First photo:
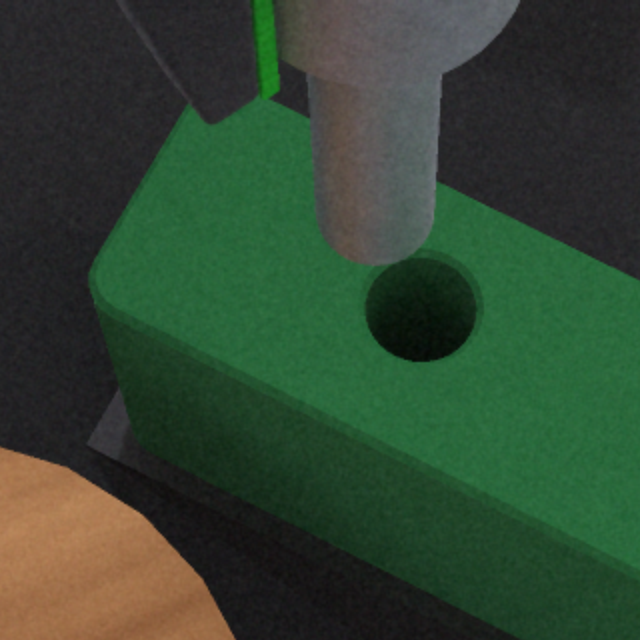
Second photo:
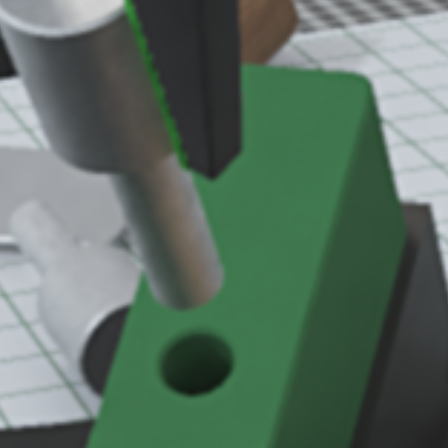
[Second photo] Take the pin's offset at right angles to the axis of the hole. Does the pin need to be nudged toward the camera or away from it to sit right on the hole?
Away from it
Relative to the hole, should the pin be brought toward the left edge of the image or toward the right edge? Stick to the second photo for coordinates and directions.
It should be brought toward the left edge.
